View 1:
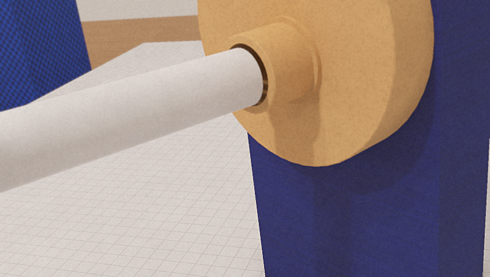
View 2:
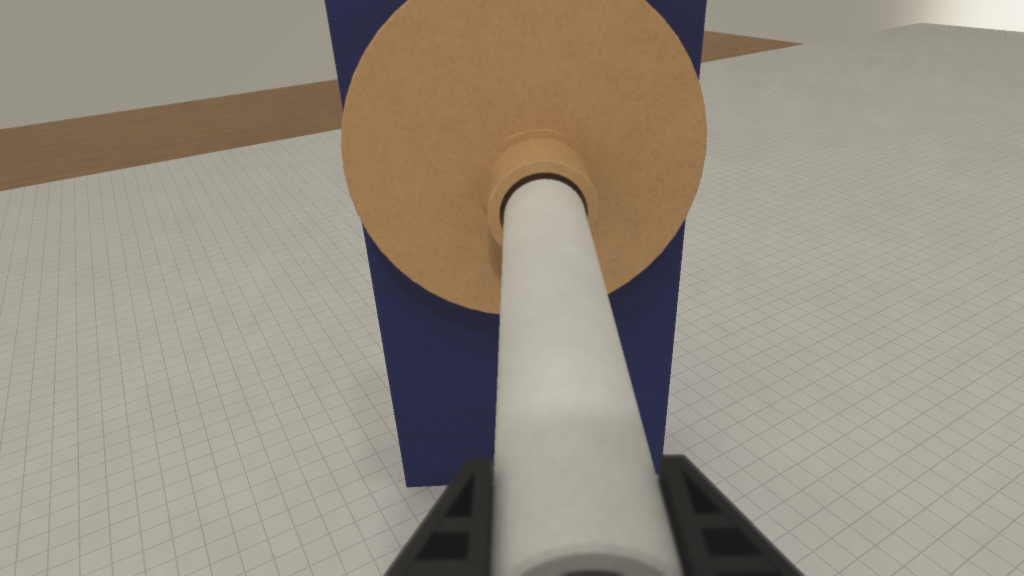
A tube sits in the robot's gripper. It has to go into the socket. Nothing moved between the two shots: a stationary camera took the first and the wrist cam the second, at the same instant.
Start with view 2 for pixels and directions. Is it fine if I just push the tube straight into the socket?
Yes. It's lined up and straight, so guide it straight in.
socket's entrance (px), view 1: (246, 75)
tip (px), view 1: (243, 77)
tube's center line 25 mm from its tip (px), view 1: (184, 95)
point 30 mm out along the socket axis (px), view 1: (177, 100)
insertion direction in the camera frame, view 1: [0.76, -0.34, 0.56]
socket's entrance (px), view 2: (543, 214)
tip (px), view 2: (544, 218)
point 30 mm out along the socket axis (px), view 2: (553, 268)
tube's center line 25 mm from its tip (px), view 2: (549, 259)
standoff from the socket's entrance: 1.4 mm
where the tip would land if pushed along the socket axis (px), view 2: (544, 216)
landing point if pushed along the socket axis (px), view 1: (246, 76)
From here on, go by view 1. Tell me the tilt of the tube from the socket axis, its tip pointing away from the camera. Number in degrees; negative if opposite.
-1
